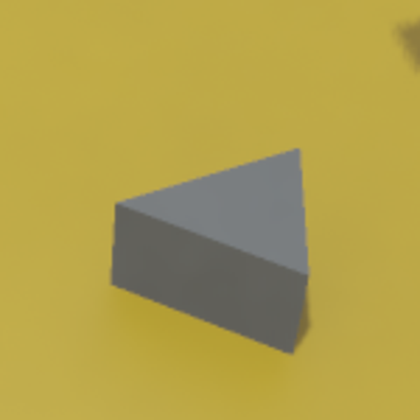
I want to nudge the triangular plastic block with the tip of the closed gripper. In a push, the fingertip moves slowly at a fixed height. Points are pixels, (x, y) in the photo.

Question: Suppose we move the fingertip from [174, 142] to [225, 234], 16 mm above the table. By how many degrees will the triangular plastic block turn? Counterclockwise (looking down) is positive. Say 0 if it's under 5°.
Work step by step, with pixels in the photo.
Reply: In the photo, it goes mostly down.
The center of mass is at [235, 249].
The push's line passes through the center of mass.
Pushing down, through the center of mass, slides it with almost no turn.
Answer: 0
